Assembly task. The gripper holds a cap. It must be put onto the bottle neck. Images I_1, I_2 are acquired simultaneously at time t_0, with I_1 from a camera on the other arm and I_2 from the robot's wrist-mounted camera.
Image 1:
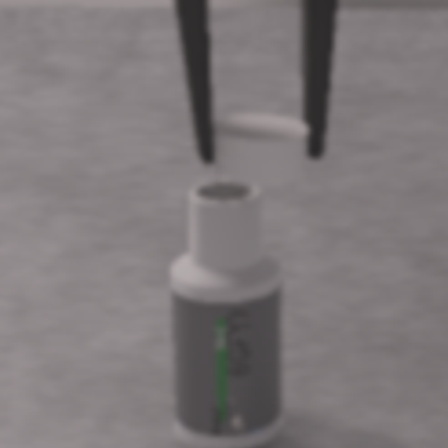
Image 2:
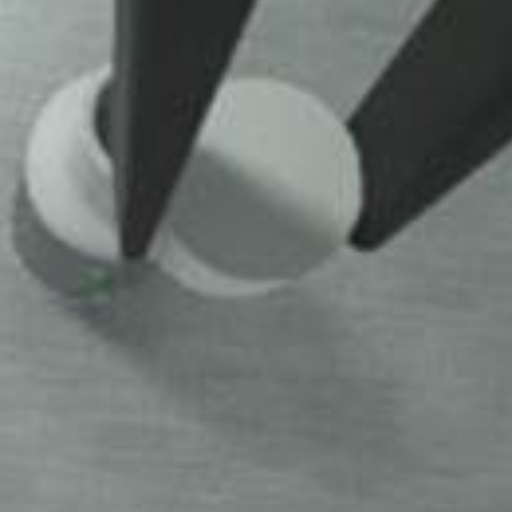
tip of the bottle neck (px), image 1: [225, 191]
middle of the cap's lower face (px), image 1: [258, 172]
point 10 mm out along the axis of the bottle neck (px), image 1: [224, 154]
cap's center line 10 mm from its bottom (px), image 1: [260, 133]
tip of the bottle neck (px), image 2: [151, 119]
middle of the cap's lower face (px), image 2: [228, 201]
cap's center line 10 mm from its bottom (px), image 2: [254, 182]
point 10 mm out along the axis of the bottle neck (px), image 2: [165, 95]
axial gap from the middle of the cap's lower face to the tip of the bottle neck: 0.0092 m
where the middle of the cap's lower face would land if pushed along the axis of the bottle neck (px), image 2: [211, 218]
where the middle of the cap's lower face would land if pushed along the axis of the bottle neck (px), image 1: [258, 207]
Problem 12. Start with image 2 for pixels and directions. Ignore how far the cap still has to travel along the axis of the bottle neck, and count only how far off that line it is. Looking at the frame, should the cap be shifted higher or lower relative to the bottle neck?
Higher
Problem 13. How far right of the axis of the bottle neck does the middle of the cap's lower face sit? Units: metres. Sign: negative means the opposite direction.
0.0074
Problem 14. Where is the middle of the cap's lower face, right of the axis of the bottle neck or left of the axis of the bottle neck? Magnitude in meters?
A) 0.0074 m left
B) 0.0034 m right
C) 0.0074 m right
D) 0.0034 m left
C
